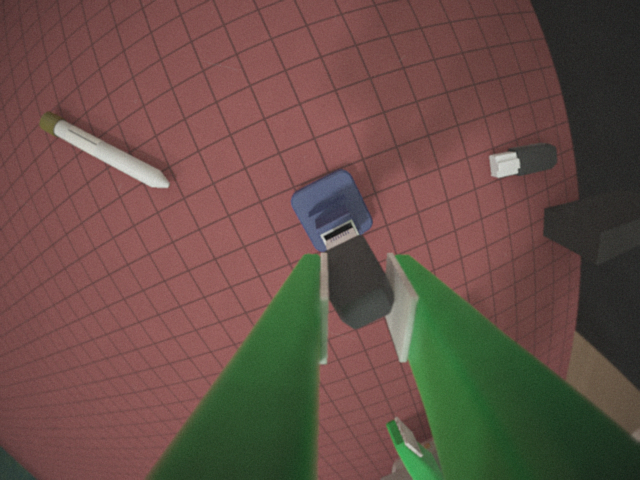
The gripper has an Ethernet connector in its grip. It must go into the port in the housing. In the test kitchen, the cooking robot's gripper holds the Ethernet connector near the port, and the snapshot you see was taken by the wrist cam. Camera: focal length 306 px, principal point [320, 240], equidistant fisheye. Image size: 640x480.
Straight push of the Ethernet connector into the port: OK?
Yes. It's lined up and straight, so slide it straight in.
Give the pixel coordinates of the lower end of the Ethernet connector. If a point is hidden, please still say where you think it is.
[342, 241]
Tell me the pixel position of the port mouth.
[340, 236]
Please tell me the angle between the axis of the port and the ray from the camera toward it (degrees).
19
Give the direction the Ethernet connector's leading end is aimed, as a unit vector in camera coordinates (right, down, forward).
[-0.05, -0.32, 0.95]
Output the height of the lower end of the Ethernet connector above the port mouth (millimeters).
7.1
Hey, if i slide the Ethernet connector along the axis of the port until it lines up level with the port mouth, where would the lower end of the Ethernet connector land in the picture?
[340, 236]
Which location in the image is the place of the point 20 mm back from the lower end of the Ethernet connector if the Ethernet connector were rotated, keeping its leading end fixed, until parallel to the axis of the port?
[350, 262]
